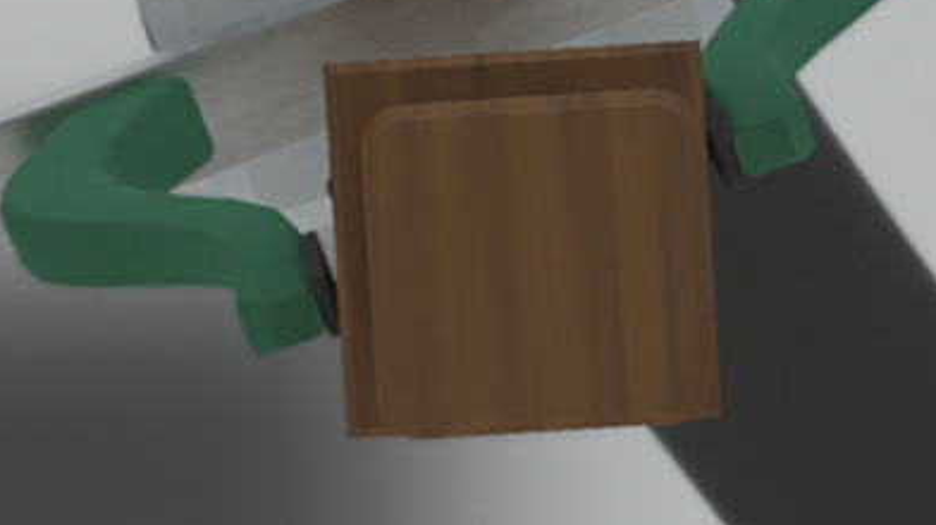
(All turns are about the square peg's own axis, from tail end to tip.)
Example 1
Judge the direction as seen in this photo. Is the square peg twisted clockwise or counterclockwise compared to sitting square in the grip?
Clockwise
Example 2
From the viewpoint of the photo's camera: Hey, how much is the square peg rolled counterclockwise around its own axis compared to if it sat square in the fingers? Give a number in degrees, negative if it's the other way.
-17
